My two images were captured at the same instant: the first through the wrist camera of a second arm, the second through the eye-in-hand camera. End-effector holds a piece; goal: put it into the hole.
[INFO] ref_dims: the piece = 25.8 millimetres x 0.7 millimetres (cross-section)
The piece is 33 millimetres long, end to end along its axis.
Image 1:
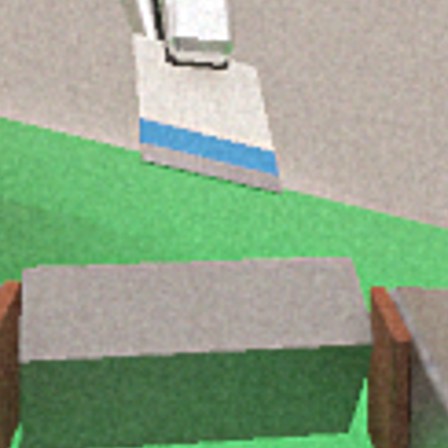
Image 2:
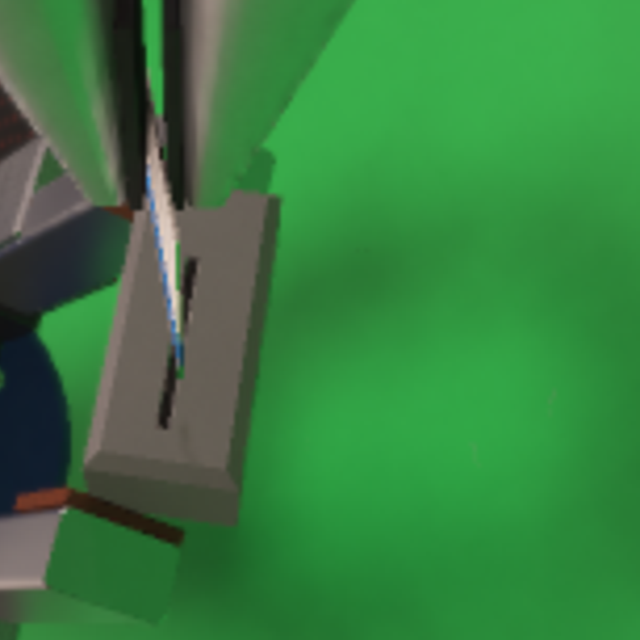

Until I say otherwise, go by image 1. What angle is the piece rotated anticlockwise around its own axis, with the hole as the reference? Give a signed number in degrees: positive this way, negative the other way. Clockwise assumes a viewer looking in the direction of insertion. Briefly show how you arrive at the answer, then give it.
Across its leading end, its midline runs from (144, 161) to (280, 194)
Matched to the hole, that would run from (139, 178) to (286, 178)
So it's rolled about 18° anticlockwise
Answer: 18

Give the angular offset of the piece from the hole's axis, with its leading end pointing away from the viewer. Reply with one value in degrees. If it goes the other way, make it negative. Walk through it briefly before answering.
Leading end at (213, 178)
20 mm back along its center line: (202, 97)
If it were straight, that would be at (199, 97)
The difference has a component of 0.7 px away from the viewer
At about 4.01 px/mm, that's 0.7 / 4.01 = 0.2 mm
Its back end leans asin(0.2 / 20) = 1° that way, so its leading end points toward the viewer
Answer: -1

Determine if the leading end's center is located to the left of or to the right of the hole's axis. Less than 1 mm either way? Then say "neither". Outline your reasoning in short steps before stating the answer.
Leading end at (213, 178), hole at (207, 295)
Gap along the axis ≈ 22.6 mm
Pushed straight in, it lands at (233, 291)
Its miss has a component of 26.8 px to the right
Scale that way ≈ 6.72 px/mm
Offset = 26.8 / 6.72 = 4.0 mm
Answer: right

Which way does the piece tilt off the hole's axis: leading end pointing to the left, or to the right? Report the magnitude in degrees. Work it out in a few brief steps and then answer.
Leading end at (213, 178)
20 mm back along its center line: (202, 97)
If it were straight, that would be at (199, 97)
The difference has a component of 2.5 px to the right
At about 5.43 px/mm, that's 2.5 / 5.43 = 0.5 mm
Its back end leans asin(0.5 / 20) = 1° that way, so its leading end points to the left
Answer: 1 degree left

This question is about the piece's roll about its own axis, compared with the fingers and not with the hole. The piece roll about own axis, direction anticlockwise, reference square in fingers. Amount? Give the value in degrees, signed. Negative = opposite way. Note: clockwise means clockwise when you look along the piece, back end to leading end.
11
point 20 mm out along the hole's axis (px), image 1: (192, 193)
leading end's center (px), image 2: (165, 284)
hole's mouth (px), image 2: (178, 339)
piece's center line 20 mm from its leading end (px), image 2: (161, 201)
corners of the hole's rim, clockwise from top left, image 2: (188, 257), (198, 258), (168, 428), (157, 426)
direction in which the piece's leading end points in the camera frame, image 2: [0.01, 0.48, 0.88]
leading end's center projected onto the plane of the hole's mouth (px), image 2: (169, 364)
